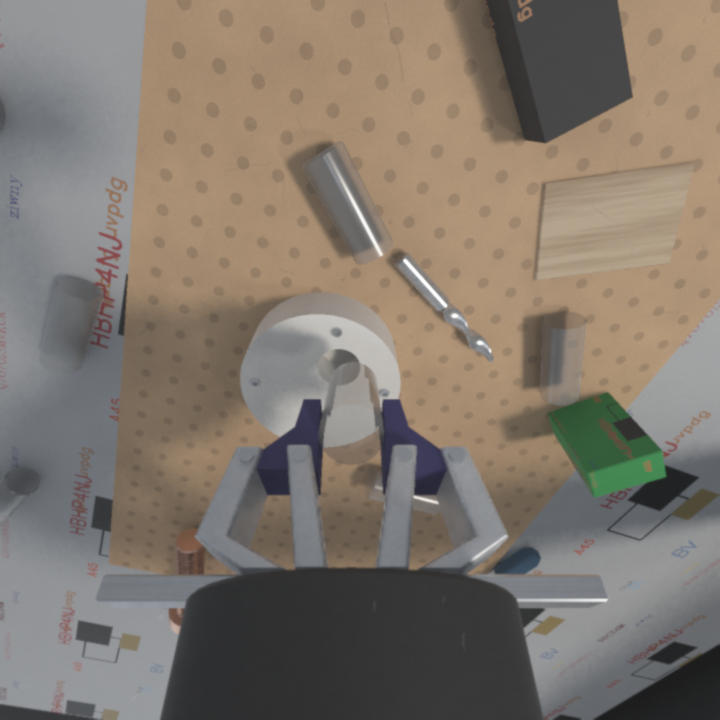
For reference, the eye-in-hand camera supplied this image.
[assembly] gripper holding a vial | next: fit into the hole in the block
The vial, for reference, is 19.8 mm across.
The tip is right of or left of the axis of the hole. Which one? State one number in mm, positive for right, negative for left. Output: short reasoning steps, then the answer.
Tip at [353, 384], hole at [339, 367]
Gap along the axis ≈ 31.9 mm
Pushed straight in, it lands at [353, 347]
Its miss has a component of 13.6 px right
Scale that way ≈ 2.06 px/mm
Offset = 13.6 / 2.06 = 6.6 mm
Answer: 6.6
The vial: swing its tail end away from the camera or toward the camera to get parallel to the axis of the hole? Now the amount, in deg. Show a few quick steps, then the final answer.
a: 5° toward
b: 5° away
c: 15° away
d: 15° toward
If it were straight, the vial would be seen about 34° from end-on
It's seen about 19° from end-on
Its tail end leans 34 - 19 = 15° toward the camera, so its tip points away from the camera
Answer: c
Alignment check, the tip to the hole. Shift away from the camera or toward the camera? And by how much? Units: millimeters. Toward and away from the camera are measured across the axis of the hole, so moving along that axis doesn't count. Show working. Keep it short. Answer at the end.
Tip at [353, 384], hole at [339, 367]
Gap along the axis ≈ 31.9 mm
Pushed straight in, it lands at [353, 347]
Its miss has a component of 20.8 px toward the camera
Scale that way ≈ 1.77 px/mm
Offset = 20.8 / 1.77 = 11.8 mm
Answer: away, 11.8 mm
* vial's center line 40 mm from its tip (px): [351, 424]
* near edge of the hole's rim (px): [339, 348]
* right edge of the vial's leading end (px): [374, 385]
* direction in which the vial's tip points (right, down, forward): [0.02, -0.26, 0.97]
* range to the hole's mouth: 20.5 cm
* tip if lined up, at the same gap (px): [337, 406]
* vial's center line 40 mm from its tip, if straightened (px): [353, 452]
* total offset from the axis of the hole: 13.5 mm
